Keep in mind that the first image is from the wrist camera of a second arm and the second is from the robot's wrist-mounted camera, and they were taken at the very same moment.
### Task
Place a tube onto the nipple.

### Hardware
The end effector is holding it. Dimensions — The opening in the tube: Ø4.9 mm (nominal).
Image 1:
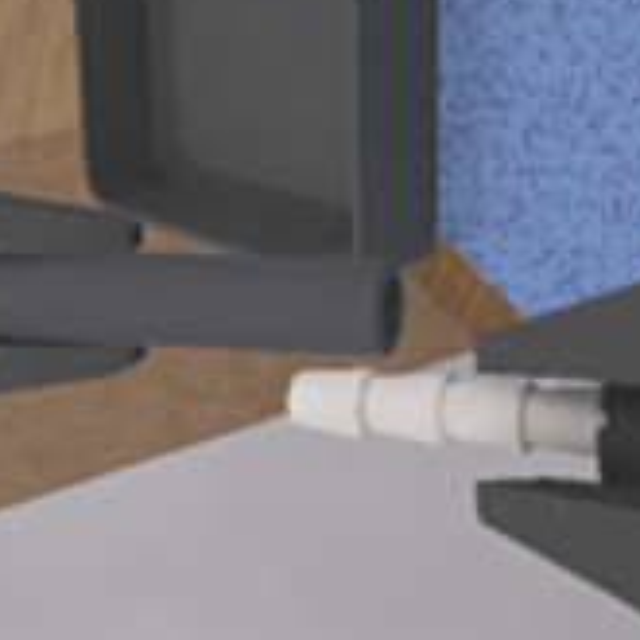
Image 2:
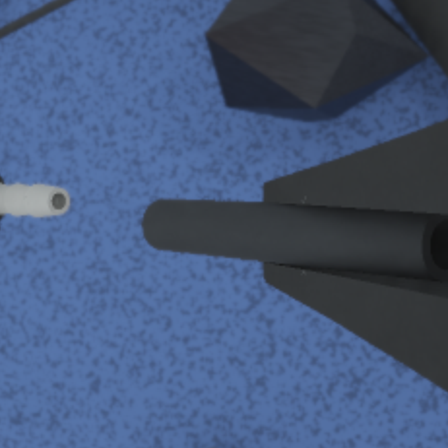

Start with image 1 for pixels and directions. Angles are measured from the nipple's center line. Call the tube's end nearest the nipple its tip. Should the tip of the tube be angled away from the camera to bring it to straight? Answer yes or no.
no
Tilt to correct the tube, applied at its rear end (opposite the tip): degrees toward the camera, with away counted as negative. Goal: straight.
-5°
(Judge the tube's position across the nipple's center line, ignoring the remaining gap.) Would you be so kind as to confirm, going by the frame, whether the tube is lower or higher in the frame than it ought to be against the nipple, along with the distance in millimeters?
Higher, 7 mm
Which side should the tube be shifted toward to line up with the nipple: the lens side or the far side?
the lens side
